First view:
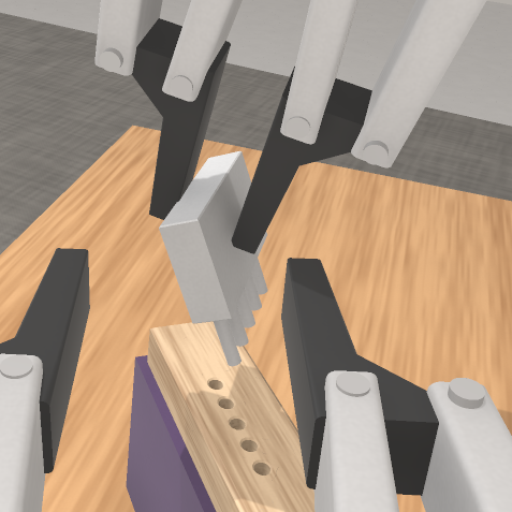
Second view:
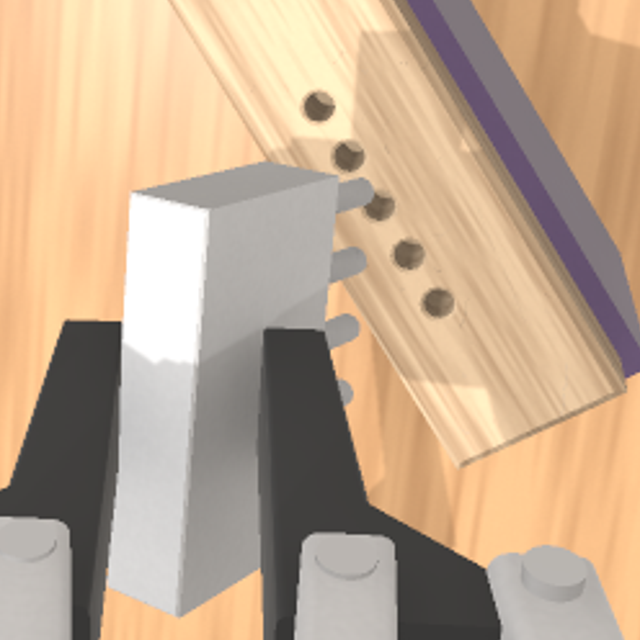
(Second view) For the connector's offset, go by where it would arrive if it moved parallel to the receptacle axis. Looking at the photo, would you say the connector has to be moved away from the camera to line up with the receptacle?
No

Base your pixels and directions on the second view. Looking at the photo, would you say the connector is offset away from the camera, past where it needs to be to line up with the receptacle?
Yes

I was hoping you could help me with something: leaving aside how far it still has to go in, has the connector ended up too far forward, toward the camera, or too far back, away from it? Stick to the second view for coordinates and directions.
back

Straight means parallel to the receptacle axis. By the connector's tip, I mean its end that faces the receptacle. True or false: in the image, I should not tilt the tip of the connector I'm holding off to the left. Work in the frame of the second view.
False

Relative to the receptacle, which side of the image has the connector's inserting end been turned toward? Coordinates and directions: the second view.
Right

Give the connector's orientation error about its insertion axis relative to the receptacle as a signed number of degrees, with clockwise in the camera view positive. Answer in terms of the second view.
35°

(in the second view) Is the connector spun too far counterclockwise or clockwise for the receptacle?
Clockwise

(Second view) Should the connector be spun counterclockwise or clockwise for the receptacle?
Counterclockwise
